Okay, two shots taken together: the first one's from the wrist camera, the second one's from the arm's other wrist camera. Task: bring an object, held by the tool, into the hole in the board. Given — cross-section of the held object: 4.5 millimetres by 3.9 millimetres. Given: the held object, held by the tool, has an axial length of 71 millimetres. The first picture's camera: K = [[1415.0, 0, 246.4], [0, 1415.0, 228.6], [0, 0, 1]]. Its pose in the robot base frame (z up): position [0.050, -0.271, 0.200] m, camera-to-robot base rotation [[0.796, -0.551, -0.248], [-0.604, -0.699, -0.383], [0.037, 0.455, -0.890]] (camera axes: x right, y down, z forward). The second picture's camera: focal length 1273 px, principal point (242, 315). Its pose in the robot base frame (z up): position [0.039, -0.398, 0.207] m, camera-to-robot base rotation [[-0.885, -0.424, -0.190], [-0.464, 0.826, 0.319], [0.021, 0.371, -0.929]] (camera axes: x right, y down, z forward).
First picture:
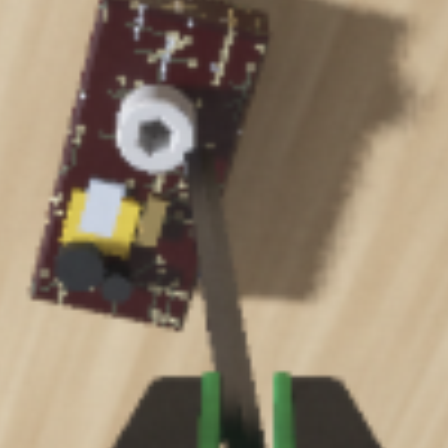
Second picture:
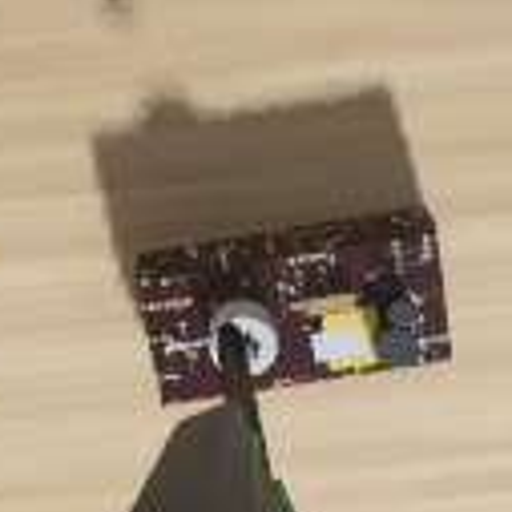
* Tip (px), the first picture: (198, 158)
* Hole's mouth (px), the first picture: (156, 137)
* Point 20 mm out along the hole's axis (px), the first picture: (153, 201)
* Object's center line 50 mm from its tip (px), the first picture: (235, 388)
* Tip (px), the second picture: (228, 334)
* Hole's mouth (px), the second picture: (243, 346)
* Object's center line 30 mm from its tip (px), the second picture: (240, 401)
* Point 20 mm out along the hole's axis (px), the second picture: (246, 400)
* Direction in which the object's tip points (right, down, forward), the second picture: [-0.06, -0.28, 0.96]
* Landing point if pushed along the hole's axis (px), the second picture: (228, 316)
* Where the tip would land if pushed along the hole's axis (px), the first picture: (197, 137)

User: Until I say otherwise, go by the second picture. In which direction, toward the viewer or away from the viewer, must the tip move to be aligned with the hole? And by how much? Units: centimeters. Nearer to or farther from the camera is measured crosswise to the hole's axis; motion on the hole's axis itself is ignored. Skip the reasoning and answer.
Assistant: Away, 0.53 cm

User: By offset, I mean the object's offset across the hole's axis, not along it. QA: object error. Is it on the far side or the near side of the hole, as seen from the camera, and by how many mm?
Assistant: Near side, 5.3 mm

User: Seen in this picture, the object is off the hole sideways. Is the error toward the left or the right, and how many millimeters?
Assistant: Toward the left, 2.2 mm

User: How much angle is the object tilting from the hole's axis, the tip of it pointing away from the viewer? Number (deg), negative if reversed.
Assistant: 5

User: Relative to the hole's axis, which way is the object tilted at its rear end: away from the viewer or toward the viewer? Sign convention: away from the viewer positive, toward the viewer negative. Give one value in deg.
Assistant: -5

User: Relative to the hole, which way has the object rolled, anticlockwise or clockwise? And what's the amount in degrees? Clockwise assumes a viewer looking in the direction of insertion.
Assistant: Hard to tell from this view: somewhere between 9° clockwise and 25° anticlockwise. A closer look or another angle would help.

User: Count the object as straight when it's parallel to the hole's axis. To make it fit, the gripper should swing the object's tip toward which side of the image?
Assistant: Right

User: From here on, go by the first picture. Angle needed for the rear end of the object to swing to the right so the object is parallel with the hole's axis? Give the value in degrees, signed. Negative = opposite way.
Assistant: -4

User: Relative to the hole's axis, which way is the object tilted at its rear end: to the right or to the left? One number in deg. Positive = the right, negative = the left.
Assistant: 4

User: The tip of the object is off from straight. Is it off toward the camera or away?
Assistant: toward

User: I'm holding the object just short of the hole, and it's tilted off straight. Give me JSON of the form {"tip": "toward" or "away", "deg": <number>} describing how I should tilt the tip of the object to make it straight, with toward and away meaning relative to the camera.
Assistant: {"tip": "away", "deg": 4}
